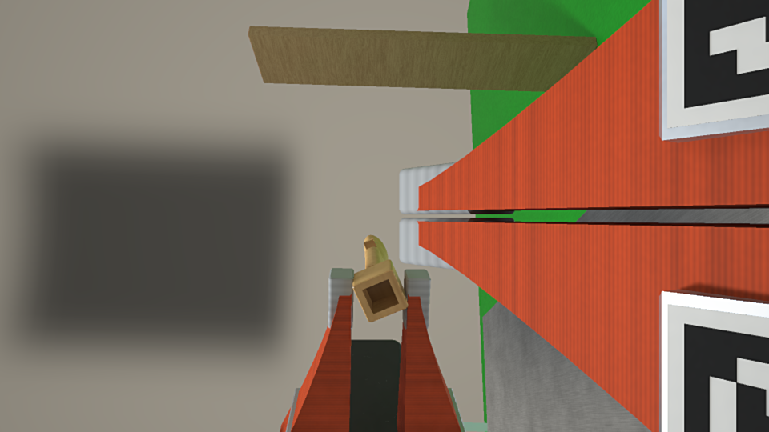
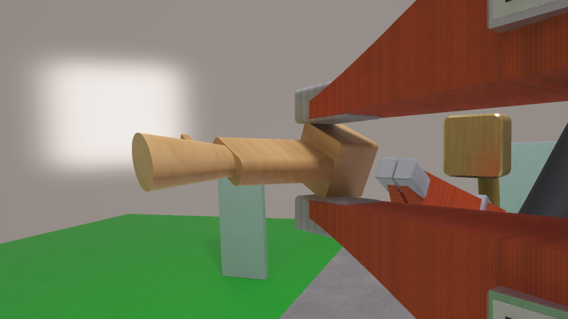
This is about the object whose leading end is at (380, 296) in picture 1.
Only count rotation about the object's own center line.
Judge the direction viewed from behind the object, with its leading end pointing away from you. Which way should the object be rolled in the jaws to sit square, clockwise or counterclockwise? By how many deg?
25° counterclockwise
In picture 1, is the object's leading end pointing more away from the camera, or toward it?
toward
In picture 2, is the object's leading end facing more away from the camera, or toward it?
away
